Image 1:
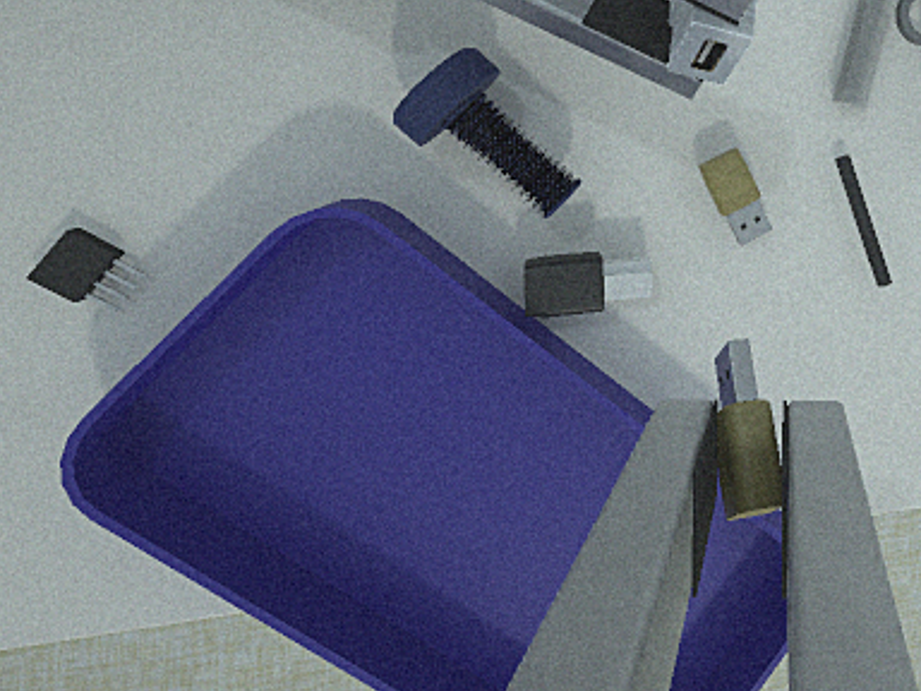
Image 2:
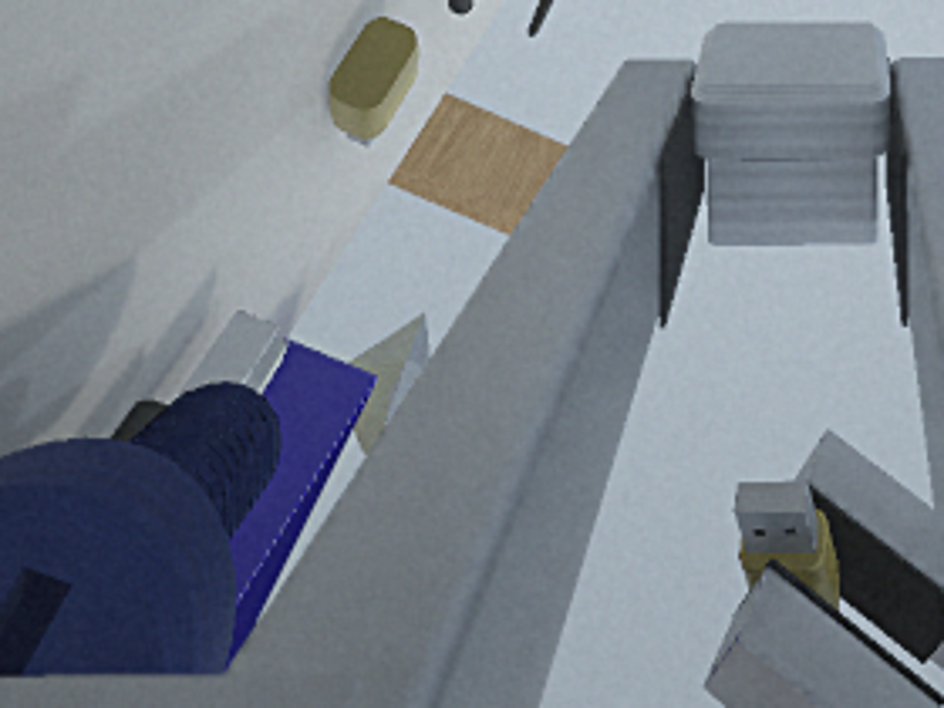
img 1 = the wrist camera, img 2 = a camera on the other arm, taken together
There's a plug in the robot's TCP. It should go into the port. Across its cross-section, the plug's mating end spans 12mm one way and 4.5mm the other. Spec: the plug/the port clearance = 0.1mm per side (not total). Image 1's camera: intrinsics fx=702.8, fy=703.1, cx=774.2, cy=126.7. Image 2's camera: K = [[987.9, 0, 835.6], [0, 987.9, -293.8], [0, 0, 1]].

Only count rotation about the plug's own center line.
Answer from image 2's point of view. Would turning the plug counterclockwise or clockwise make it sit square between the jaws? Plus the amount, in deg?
Clockwise, 17.4°

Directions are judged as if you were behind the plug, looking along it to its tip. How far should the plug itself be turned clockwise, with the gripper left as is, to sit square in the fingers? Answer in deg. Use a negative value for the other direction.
-17.4

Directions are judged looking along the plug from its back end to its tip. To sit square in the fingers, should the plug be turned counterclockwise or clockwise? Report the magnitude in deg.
Counterclockwise, 17.4°
